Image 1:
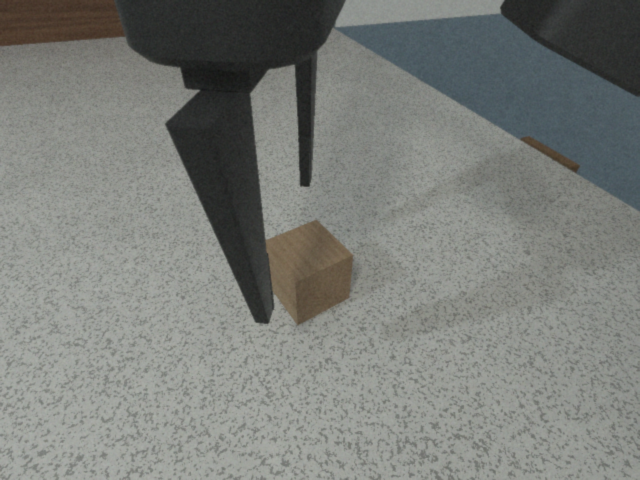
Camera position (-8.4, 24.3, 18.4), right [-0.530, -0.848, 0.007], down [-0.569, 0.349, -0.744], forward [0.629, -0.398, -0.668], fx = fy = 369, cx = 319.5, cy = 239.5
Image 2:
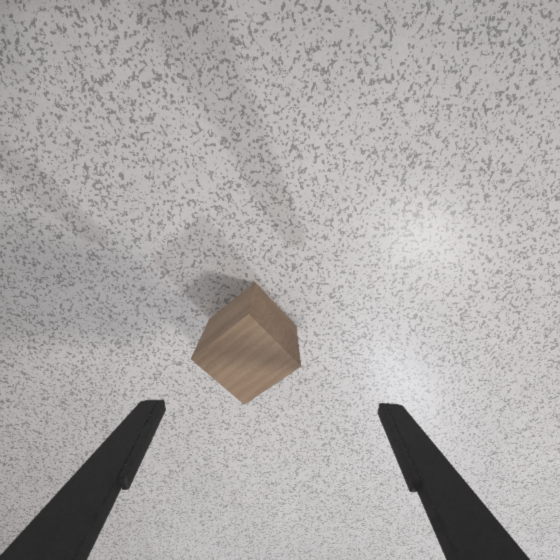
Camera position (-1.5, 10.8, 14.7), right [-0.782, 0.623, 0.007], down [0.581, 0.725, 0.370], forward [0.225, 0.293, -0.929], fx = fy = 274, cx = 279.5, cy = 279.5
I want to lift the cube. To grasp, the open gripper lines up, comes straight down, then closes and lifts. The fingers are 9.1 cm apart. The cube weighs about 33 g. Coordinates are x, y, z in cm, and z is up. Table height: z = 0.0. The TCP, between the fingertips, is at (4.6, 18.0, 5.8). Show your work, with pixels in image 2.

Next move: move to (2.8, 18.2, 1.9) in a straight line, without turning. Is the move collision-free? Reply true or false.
Path of the gripper's tip: (272, 405) to (300, 336)
Height above the table: 5.8 cm to 1.9 cm
After 2.2 cm, a finger hits the cube at (194, 362).
Answer: false
